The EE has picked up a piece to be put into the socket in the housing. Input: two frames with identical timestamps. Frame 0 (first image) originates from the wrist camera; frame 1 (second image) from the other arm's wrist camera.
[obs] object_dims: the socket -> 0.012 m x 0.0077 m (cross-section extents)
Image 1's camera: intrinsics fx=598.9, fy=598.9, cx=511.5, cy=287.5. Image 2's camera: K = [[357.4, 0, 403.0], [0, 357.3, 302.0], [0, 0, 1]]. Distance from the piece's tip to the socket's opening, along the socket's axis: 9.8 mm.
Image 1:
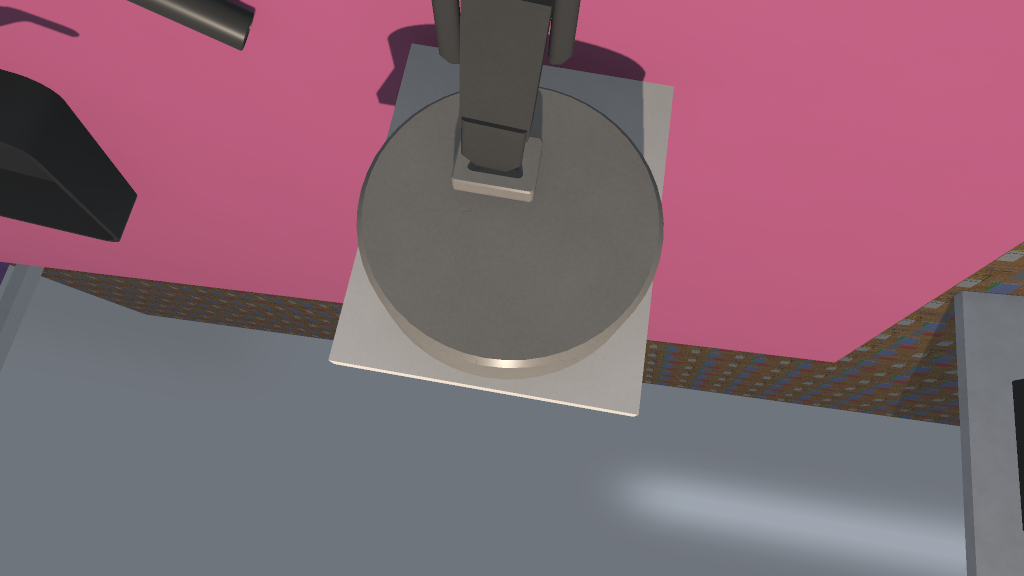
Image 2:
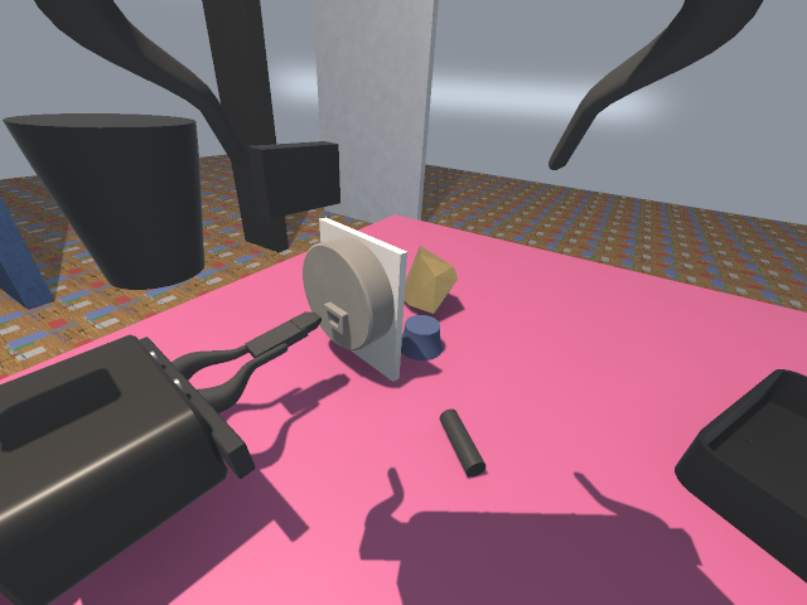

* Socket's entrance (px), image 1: (497, 158)
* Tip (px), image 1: (493, 159)
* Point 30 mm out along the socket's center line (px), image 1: (498, 68)
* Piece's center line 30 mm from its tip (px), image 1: (504, 37)
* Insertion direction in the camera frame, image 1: [-0.03, 0.29, 0.96]
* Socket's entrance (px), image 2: (333, 319)
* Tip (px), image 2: (318, 317)
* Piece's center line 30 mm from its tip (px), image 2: (268, 344)
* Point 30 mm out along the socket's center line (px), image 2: (286, 340)
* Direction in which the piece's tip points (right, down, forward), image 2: [0.72, -0.44, 0.54]
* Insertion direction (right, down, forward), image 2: [0.69, -0.33, 0.64]
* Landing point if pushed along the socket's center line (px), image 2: (332, 311)
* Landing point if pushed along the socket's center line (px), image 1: (493, 182)
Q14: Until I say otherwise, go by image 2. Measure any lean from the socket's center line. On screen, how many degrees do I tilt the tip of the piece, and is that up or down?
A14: 5.3°, down
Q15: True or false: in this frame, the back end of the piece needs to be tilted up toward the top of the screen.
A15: True
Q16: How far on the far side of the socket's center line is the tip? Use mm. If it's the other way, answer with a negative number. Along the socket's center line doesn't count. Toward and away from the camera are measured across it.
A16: -3
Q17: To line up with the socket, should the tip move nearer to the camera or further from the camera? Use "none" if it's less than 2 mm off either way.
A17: Further
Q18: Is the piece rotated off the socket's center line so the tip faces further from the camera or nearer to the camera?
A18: Nearer
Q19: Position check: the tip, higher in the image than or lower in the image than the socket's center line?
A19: Higher
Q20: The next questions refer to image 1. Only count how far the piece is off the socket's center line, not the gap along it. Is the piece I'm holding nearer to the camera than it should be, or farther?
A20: It's nearer than it should be.
